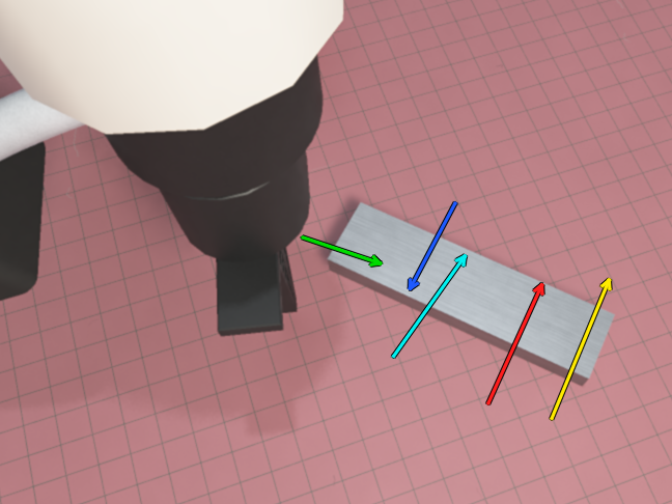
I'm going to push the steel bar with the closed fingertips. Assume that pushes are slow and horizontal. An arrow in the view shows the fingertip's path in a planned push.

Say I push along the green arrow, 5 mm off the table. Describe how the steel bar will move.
It slides along with almost no turn.
